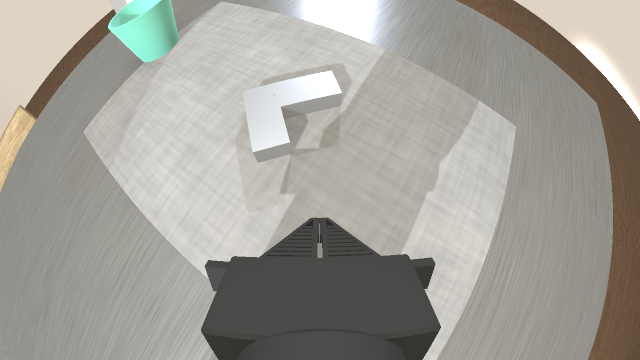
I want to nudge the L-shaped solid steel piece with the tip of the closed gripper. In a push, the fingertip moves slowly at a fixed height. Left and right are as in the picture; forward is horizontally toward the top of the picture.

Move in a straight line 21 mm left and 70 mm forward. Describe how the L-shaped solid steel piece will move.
It slides along with almost no turn.
